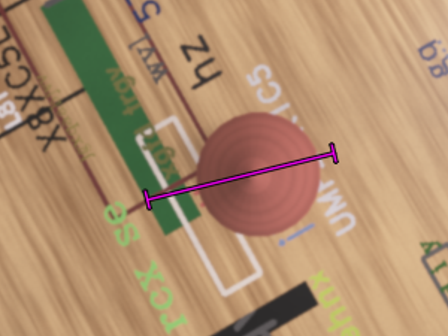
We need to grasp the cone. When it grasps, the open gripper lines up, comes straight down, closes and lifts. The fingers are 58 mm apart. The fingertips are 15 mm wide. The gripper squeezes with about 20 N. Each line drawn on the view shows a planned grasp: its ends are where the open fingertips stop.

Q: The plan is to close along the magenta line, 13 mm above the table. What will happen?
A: It slips out of the fingers as they lift.
